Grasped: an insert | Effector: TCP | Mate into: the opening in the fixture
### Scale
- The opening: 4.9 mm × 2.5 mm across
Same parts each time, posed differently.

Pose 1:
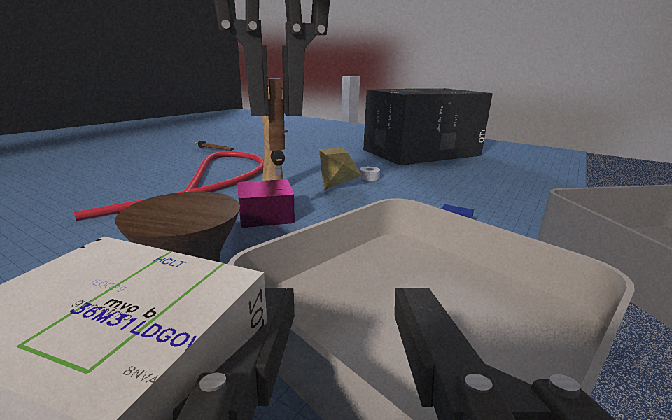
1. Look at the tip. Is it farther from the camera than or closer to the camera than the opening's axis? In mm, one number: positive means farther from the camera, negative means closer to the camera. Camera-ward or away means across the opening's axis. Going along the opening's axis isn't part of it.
1.6
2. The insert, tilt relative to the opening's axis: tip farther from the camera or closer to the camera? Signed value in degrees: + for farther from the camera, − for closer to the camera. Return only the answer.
2.0
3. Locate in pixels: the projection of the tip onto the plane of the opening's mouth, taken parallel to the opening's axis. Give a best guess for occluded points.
(278, 189)
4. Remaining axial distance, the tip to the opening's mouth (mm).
9.8 mm

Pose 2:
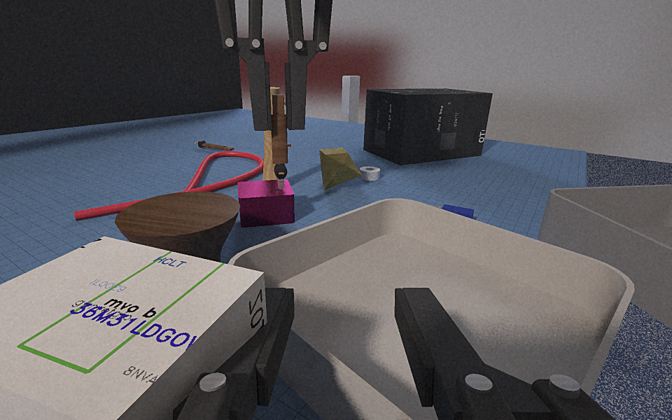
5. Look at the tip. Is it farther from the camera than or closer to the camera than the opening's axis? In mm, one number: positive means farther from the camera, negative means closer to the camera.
0.2
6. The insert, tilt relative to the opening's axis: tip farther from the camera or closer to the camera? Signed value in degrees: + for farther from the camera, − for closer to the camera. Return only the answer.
0.2
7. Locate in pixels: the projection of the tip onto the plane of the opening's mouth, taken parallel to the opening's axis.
(281, 189)
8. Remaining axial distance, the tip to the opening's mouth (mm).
0.2 mm

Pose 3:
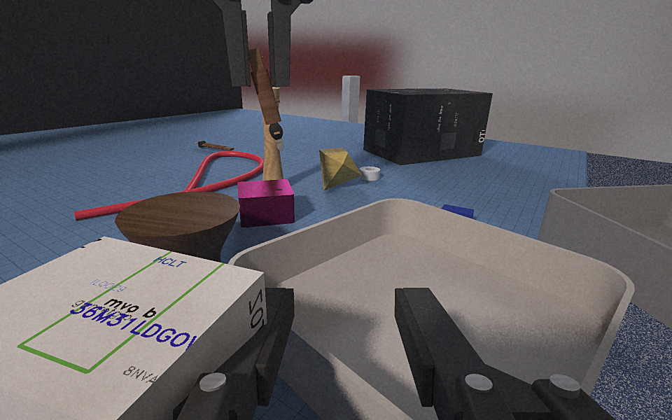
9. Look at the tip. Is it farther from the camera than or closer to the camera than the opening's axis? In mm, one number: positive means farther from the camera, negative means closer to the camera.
0.1
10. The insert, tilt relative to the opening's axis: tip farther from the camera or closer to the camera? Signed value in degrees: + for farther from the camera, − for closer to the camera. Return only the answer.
0.8
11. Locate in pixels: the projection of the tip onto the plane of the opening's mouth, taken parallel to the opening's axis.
(282, 189)
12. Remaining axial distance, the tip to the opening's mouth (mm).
28.6 mm

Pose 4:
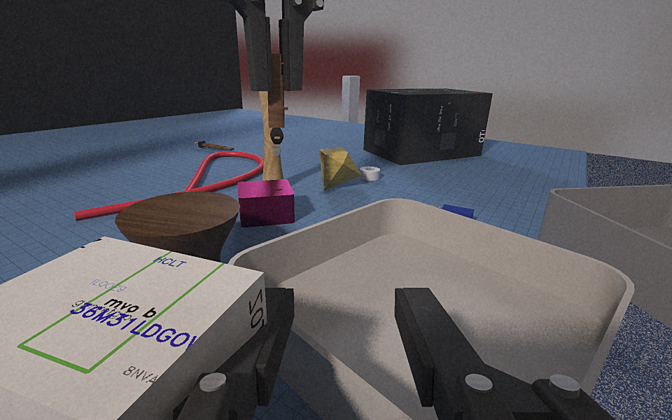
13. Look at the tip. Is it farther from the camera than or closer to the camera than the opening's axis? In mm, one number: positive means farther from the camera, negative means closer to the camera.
1.9
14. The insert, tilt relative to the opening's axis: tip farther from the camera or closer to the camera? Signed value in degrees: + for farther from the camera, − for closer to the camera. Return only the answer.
-0.2
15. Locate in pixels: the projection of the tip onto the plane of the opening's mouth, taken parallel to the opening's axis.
(278, 188)
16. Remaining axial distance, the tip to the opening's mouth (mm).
24.7 mm

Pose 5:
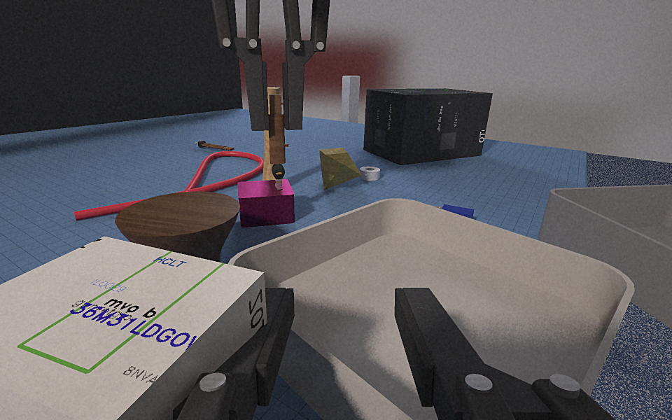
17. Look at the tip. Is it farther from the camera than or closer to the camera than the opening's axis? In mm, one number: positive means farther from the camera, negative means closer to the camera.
0.0
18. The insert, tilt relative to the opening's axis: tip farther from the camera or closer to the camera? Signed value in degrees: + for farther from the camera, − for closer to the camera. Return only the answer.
0.0
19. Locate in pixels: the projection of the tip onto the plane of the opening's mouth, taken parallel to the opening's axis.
(278, 189)
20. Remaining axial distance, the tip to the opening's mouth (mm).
0.2 mm

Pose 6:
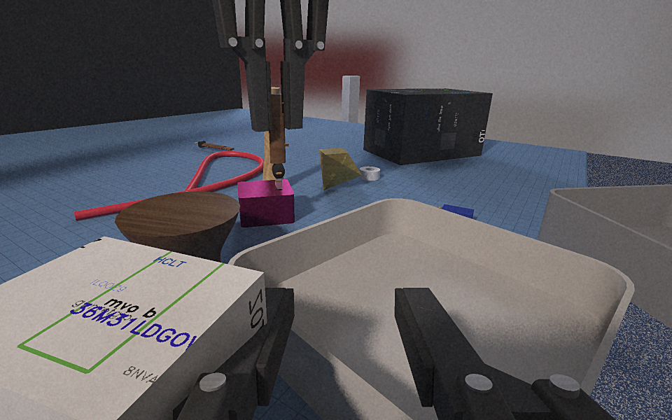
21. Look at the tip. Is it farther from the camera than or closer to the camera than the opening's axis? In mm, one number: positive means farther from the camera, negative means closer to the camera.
0.0
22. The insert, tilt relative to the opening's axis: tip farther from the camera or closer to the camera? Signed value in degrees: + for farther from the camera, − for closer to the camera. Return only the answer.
1.9
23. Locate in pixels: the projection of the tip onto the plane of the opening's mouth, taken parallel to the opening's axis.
(279, 189)
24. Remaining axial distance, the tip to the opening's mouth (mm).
0.7 mm

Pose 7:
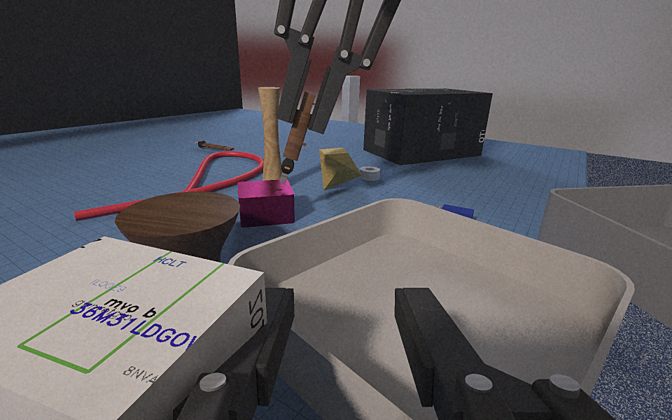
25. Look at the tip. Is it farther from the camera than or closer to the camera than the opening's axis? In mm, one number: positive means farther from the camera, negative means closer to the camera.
0.5
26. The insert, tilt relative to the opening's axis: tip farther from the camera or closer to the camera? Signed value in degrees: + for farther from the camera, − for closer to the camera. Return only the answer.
-1.2
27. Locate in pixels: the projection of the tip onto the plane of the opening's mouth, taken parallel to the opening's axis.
(282, 189)
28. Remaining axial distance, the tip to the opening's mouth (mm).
4.3 mm

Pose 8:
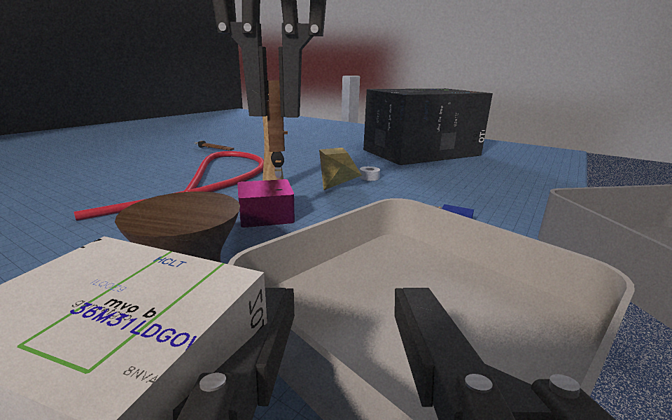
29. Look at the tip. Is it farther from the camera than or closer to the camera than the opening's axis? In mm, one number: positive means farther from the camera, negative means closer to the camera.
0.1
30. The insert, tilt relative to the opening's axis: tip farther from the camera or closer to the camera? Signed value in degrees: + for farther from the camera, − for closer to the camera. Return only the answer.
0.2
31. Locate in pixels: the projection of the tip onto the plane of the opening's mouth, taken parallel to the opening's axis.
(278, 189)
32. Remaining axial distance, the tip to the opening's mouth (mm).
8.8 mm
